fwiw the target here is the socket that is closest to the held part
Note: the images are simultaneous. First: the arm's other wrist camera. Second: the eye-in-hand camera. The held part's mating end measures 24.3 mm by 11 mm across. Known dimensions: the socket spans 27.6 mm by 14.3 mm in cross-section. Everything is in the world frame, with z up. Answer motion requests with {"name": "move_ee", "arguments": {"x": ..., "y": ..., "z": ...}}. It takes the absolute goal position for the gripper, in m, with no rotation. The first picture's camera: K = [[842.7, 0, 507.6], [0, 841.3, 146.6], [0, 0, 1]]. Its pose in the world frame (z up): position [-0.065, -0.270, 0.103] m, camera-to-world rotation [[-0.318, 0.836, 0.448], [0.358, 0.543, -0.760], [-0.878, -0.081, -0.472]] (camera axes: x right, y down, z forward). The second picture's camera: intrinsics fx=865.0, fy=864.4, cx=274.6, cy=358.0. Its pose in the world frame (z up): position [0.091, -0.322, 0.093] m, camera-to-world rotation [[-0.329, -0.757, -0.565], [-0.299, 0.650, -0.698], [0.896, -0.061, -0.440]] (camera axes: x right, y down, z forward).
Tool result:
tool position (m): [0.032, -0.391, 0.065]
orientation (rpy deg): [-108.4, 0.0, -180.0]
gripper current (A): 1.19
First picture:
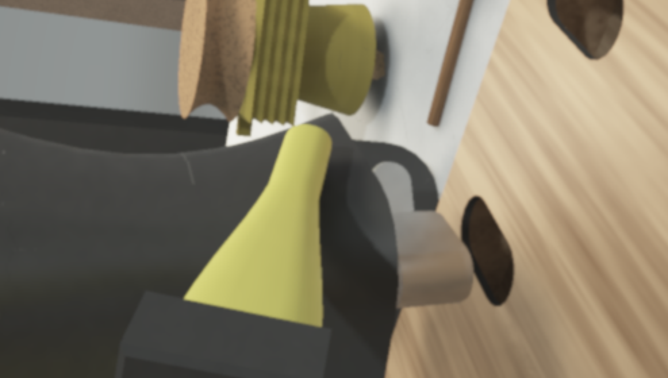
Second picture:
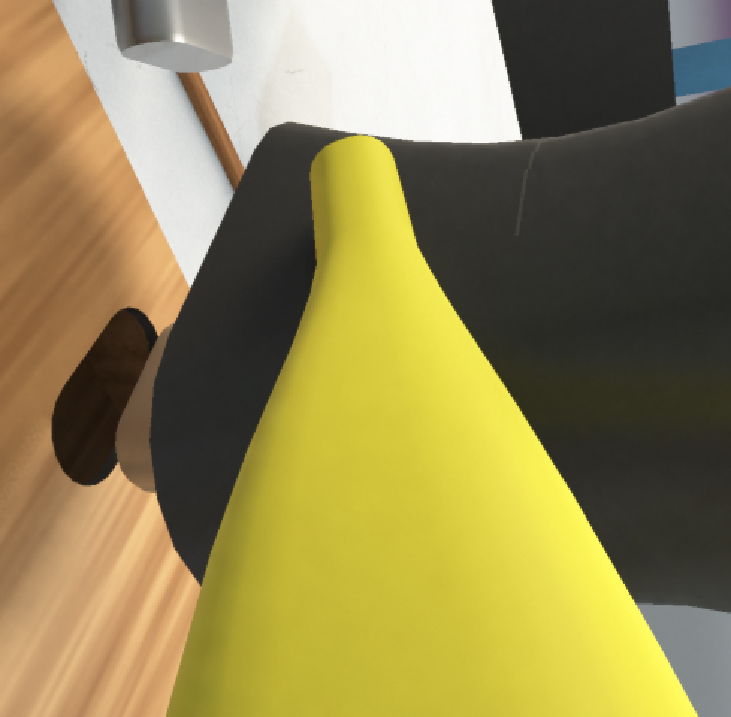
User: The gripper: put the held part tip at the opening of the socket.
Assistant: {"name": "move_ee", "arguments": {"x": 0.032, "y": -0.393, "z": 0.056}}
